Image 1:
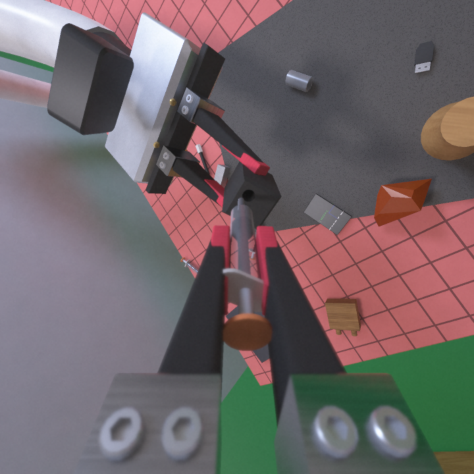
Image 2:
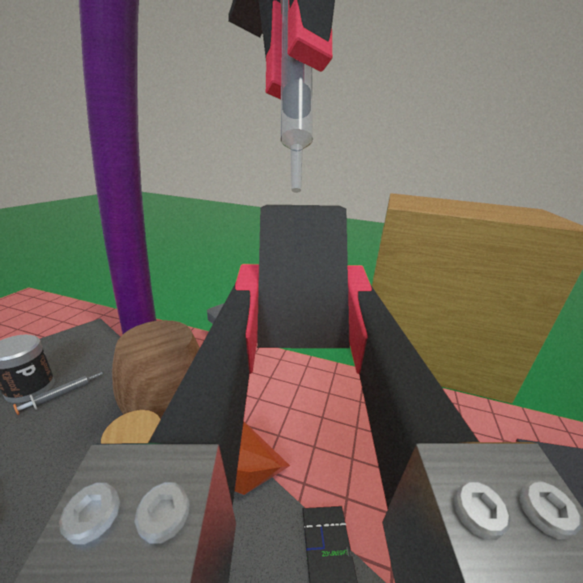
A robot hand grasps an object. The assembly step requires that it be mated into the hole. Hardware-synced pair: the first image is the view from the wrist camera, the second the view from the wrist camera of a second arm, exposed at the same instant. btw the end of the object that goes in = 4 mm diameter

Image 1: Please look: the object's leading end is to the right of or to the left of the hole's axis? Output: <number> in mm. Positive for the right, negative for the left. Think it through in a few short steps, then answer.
Tip at (241, 200), hole at (248, 195)
Gap along the axis ≈ 6.2 mm
Pushed straight in, it lands at (240, 196)
Its miss has a component of 7.9 px to the left
Scale that way ≈ 1.72 px/mm
Offset = 7.9 / 1.72 = 4.6 mm
Answer: -4.6
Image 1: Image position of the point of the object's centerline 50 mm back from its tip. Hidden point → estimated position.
(243, 251)
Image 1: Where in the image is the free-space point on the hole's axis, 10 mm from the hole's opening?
(249, 202)
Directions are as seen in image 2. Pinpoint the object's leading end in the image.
(296, 190)
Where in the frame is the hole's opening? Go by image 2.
(288, 213)
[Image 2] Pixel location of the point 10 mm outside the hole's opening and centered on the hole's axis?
(288, 185)
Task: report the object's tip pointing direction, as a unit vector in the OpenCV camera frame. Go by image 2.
[0.00, 0.99, -0.15]
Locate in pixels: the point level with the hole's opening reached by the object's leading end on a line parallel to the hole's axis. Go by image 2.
(296, 208)
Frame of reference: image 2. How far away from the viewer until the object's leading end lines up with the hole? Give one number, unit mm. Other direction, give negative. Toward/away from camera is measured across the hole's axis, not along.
3.9
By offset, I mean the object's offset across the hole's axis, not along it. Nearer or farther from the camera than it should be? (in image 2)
nearer
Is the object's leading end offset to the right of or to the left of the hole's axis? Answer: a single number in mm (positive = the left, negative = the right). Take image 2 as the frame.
-2.5
